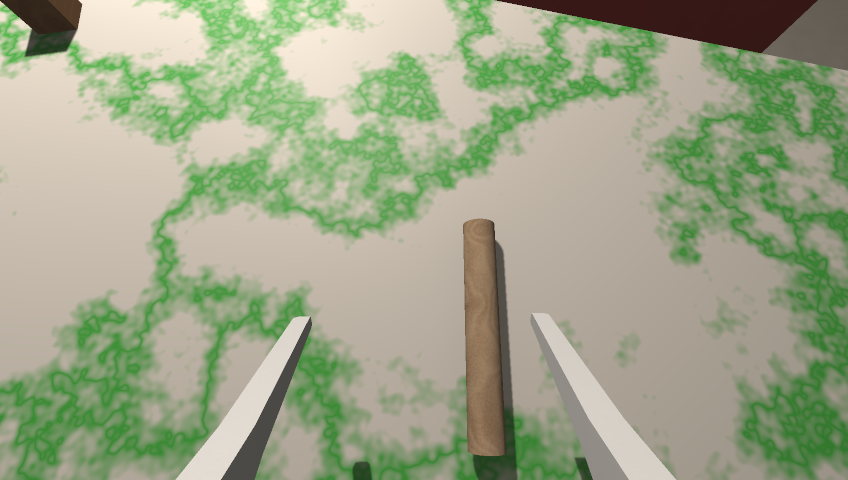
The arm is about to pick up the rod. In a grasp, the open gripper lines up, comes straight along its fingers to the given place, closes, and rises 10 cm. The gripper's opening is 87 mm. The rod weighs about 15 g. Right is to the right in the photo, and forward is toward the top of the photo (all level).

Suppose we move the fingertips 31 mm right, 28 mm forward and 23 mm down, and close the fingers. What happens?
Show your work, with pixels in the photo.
Open fingertips: (395, 269) and (574, 266)
Their height above the table: 22 mm
Way in: clear.
Between the pads: nothing. They close 4 mm to the side of it.
Answer: The fingers miss it, and close on air.

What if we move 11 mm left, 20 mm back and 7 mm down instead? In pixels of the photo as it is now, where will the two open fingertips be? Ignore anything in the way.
(282, 375) and (503, 372)

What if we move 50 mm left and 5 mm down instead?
(192, 321) and (406, 318)

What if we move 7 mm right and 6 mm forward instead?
(330, 306) and (546, 302)

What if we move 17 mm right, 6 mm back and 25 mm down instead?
(363, 342) and (553, 339)

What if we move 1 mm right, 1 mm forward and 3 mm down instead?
(316, 318) and (531, 314)

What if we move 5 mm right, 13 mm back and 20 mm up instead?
(305, 352) and (568, 348)
